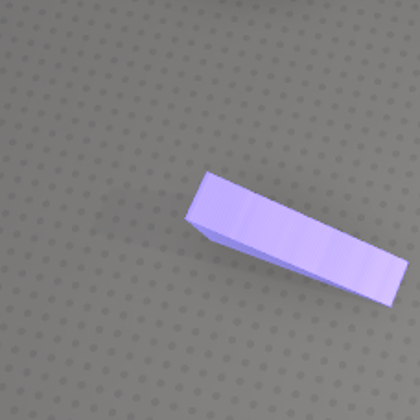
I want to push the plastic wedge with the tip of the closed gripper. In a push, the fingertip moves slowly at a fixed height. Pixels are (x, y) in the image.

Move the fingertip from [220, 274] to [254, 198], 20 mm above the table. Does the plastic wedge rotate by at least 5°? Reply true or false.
true
